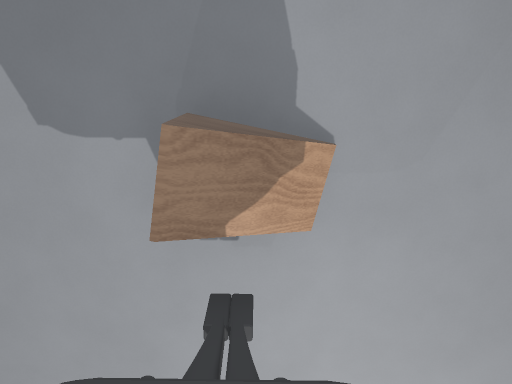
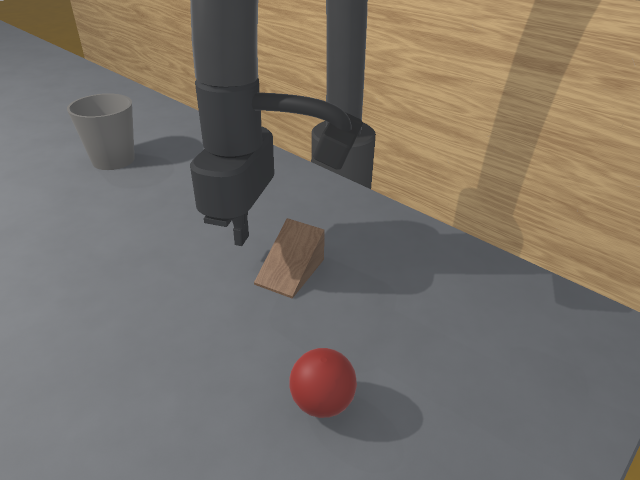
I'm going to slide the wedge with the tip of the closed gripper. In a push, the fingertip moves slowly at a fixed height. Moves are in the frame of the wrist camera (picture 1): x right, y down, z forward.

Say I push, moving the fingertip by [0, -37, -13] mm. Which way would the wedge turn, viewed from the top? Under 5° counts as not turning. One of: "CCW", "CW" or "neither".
neither

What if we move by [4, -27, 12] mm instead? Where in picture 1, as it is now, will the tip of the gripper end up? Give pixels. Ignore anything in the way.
[242, 236]

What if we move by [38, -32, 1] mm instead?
[317, 228]

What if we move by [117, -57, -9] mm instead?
[511, 172]
